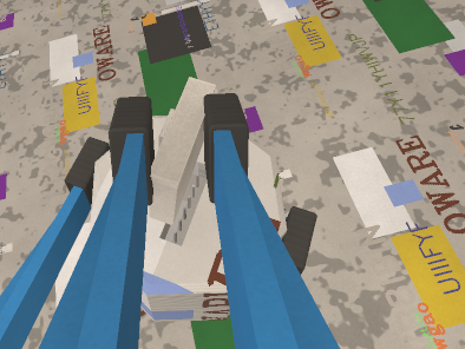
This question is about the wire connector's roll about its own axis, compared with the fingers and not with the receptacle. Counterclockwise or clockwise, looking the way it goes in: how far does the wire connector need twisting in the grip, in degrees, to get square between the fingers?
counterclockwise, 20.8 degrees
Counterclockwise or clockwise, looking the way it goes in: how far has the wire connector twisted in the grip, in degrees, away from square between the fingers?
clockwise, 20.8 degrees
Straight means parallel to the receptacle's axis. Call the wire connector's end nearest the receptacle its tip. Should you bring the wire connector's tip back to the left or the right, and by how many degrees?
The right, 4.1°
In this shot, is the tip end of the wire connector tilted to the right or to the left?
It's tilted to the left.
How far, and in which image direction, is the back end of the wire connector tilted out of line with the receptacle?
4.1° to the right
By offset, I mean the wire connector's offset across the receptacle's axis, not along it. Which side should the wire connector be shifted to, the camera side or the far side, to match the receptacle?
The far side, 2.5 mm.
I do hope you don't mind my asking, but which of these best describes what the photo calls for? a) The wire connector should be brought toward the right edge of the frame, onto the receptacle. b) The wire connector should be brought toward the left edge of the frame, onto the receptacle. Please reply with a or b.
a
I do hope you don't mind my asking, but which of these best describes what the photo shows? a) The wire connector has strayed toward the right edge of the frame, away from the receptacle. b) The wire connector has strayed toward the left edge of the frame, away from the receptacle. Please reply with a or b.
b
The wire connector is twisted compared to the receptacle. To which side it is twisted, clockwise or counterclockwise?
Counterclockwise
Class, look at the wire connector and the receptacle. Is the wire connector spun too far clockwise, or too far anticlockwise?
anticlockwise
